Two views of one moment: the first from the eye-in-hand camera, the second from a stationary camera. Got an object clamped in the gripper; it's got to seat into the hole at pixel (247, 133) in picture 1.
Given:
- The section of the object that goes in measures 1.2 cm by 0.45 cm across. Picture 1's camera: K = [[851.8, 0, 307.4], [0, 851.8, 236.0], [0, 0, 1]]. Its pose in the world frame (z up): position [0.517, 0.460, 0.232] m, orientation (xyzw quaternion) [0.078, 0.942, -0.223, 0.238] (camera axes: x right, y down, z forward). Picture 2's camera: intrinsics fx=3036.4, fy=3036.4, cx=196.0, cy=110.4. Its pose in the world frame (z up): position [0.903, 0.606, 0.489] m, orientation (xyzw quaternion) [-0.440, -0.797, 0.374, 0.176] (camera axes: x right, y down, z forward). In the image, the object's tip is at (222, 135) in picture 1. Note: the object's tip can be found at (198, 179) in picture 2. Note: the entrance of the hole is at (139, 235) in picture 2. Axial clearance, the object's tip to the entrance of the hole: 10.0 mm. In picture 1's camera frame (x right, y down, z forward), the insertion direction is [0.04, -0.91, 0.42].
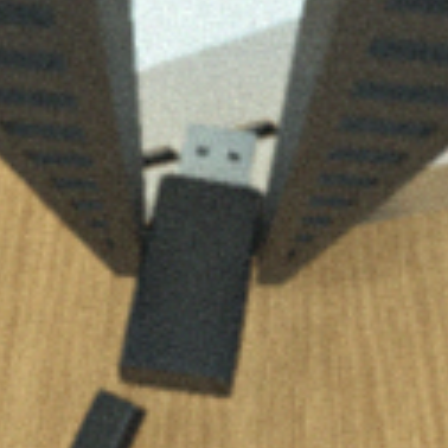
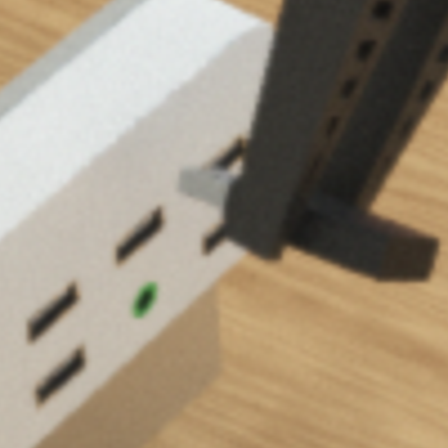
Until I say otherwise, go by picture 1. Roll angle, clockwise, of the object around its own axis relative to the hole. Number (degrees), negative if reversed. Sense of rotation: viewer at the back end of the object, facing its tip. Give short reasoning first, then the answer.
Across its tip, its midline runs from (187, 129) to (256, 140)
Matched to the hole, that would run from (194, 143) to (251, 127)
So it's rolled about 37° clockwise
=> +37
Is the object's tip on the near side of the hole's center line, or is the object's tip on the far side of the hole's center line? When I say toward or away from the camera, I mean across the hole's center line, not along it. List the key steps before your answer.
Picture 1: tip at (222, 135), hole at (247, 133)
Picture 2: tip at (198, 179), hole at (139, 235)
Let g be the gap along the axis, d the offset away from picture 1's camera, and s the offset to the right in picture 1
s ≈ -4.5 mm
In picture 1 it looks 0.6 mm out along the axis: 0.86 g + 0.52 d + 0.01 s = 0.6
In picture 2 it looks -13.5 mm across the axis (down is positive): 0.96 d - 0.28 s = -13.5
Solving: g = 10.0 mm, d = -15.4 mm
=> Near side
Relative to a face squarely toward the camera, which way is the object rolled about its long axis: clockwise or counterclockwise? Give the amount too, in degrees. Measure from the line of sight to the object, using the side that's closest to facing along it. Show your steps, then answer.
Across its tip, its midline runs from (187, 129) to (256, 140)
Square to the camera, that would run from (187, 128) to (256, 142)
So it's rolled about 3° counterclockwise
=> Counterclockwise, 3°
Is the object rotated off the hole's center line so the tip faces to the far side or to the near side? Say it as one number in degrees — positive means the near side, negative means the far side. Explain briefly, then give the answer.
If it were straight, the object would be seen about 59° from end-on
It's seen about 53° from end-on
Its back end leans 59 - 53 = 6° to the near side, so its tip points to the far side
=> -6
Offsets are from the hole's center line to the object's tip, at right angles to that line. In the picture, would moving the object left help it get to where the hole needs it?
No
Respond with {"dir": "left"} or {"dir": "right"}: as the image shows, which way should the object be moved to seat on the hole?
{"dir": "right"}
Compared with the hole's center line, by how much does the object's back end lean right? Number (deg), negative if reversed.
-4
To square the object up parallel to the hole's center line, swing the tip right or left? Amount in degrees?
Left, 4°
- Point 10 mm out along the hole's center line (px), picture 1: (243, 179)
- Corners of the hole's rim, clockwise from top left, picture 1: (212, 134), (267, 119), (281, 132), (227, 147)
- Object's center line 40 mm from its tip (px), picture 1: (182, 347)
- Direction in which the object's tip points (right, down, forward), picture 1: [0.10, -0.85, 0.52]
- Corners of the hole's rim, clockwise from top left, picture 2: (115, 245), (161, 205), (162, 226), (117, 266)
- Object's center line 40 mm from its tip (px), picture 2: (382, 249)
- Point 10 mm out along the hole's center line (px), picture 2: (182, 258)
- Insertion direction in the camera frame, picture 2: [-0.78, -0.38, 0.50]
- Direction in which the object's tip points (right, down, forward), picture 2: [-0.77, -0.28, 0.57]
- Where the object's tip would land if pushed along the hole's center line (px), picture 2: (153, 157)
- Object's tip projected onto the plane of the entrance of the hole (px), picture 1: (227, 86)
